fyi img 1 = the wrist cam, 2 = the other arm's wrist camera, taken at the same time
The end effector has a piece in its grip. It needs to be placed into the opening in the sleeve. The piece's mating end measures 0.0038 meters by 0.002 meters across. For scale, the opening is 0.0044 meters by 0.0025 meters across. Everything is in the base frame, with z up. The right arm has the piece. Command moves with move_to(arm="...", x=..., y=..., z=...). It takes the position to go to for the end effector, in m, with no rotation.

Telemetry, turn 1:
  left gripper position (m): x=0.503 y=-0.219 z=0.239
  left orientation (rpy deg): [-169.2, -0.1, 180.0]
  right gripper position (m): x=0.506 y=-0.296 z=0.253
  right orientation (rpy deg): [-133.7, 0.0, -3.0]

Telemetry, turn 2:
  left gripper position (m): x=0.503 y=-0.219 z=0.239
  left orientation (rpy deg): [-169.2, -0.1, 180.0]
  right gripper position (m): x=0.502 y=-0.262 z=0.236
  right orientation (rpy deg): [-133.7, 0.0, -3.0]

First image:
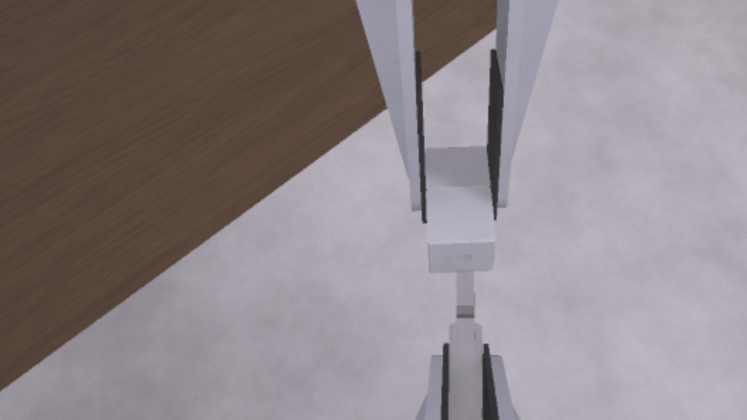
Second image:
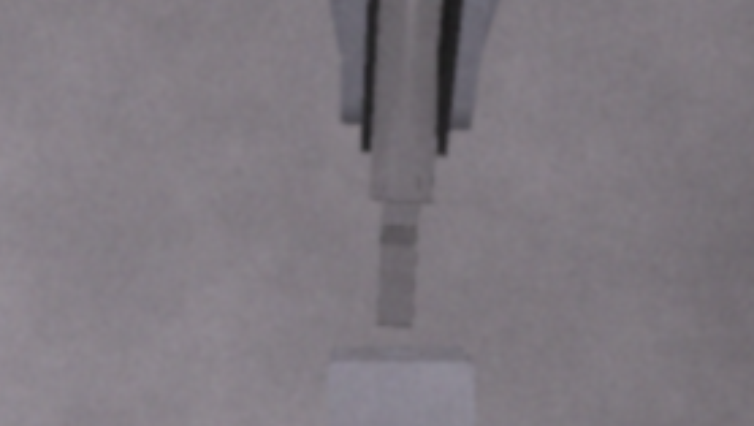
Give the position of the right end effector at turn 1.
x=0.506 y=-0.296 z=0.253
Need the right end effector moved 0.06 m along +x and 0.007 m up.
move_to(arm="right", x=0.562, y=-0.262, z=0.243)
